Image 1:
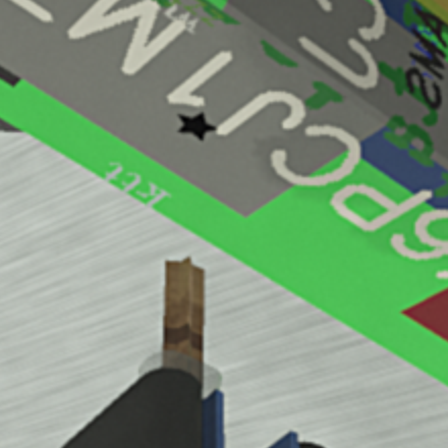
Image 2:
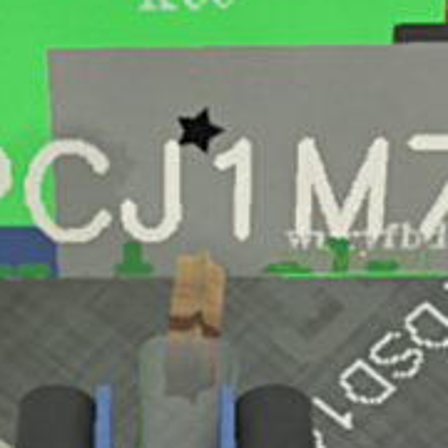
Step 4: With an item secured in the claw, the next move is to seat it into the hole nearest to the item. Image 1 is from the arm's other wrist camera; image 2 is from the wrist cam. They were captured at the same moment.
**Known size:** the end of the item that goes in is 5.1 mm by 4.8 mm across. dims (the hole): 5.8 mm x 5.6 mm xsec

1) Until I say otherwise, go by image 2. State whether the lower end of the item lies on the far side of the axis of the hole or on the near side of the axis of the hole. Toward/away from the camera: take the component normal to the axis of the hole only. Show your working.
Image 2: leading end at (199, 267), hole at (198, 131)
Image 1: leading end at (183, 268), hole at (195, 126)
Let g be the gap along the axis, d the offset away from image 2's camera, and s the offset to the right in image 2
s ≈ -0.4 mm
In image 2 it looks 13.5 mm out along the axis: 0.41 g + 0.91 d = 13.5
In image 1 it looks 16.6 mm out along the axis: 0.76 g - 0.58 d - 0.3 s = 16.6
Solving: g = 24.6 mm, d = 3.8 mm
=> far side

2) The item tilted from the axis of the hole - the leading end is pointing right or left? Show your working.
Leading end at (199, 267)
20 mm back along its center line: (185, 396)
If it were straight, that would be at (203, 373)
The difference has a component of 18.9 px left
At about 10.82 px/mm, that's 18.9 / 10.82 = 1.7 mm
Its rear end leans asin(1.7 / 20) = 5° that way, so its leading end points right
=> right

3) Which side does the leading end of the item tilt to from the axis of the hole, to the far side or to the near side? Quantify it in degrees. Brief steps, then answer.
Leading end at (199, 267)
20 mm back along its center line: (185, 396)
If it were straight, that would be at (203, 373)
The difference has a component of 23.6 px to the far side
At about 9.09 px/mm, that's 23.6 / 9.09 = 2.6 mm
Its rear end leans asin(2.6 / 20) = 7° that way, so its leading end points to the near side
=> 7° to the near side
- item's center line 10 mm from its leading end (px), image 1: (181, 335)
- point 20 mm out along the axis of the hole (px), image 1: (169, 249)
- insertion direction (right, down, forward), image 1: [0.16, -0.88, 0.45]
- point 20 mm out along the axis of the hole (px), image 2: (201, 213)
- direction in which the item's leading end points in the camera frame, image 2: [0.08, -0.69, 0.72]
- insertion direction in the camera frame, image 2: [0.00, -0.59, 0.81]
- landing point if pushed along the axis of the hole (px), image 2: (195, 161)
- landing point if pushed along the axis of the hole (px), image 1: (214, 113)
